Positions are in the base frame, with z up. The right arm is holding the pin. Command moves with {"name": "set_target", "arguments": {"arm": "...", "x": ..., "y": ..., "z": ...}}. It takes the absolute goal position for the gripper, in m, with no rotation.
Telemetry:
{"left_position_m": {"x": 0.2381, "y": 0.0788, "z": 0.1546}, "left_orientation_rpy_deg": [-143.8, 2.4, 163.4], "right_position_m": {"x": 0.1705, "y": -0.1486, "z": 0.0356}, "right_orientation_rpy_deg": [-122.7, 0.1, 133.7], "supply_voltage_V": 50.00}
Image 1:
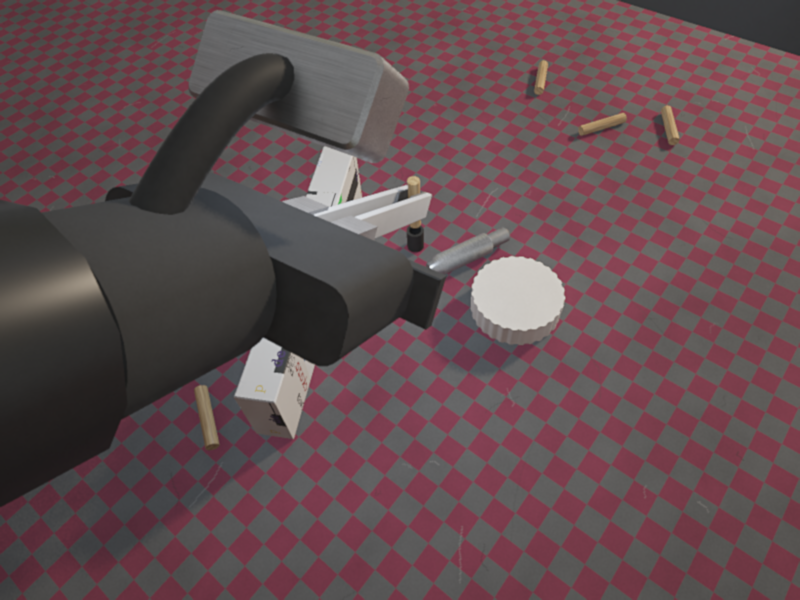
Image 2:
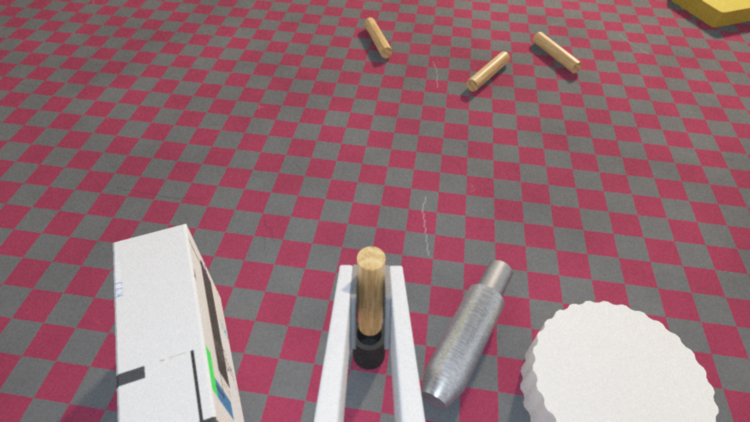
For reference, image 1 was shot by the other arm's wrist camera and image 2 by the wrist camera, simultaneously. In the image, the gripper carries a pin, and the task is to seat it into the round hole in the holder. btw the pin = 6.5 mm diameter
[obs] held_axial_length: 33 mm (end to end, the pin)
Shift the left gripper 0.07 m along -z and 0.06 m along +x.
{"name": "set_target", "arguments": {"arm": "left", "x": 0.2981, "y": 0.0788, "z": 0.0846}}
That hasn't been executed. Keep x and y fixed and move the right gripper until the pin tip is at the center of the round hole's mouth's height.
{"name": "set_target", "arguments": {"arm": "right", "x": 0.1705, "y": -0.1486, "z": 0.0301}}
